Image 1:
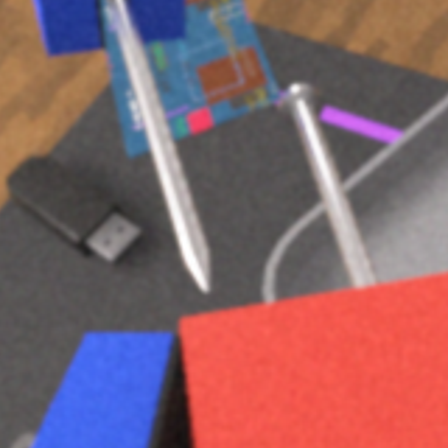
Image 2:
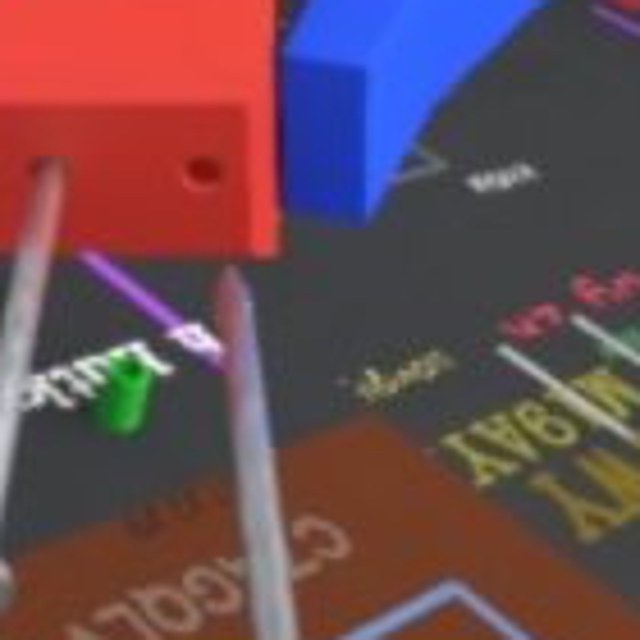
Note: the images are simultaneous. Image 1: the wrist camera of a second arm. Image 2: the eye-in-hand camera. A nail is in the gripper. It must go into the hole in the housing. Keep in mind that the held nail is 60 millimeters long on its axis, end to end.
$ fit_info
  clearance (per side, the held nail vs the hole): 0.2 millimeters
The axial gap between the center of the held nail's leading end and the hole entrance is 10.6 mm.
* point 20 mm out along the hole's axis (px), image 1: (220, 223)
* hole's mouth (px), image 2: (203, 174)
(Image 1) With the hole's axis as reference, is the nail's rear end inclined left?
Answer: yes
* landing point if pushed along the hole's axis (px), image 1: (221, 377)
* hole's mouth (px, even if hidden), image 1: (250, 372)
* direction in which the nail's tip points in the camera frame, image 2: [-0.05, -0.43, 0.90]
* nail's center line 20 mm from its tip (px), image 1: (162, 145)
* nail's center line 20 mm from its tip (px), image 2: (250, 439)
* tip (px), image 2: (228, 266)
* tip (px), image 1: (207, 291)
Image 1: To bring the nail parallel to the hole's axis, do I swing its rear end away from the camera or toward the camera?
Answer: away
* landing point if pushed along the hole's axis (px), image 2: (234, 174)
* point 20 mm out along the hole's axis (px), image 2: (186, 360)
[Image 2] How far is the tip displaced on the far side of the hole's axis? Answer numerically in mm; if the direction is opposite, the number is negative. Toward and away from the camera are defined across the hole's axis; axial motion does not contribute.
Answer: -0.3
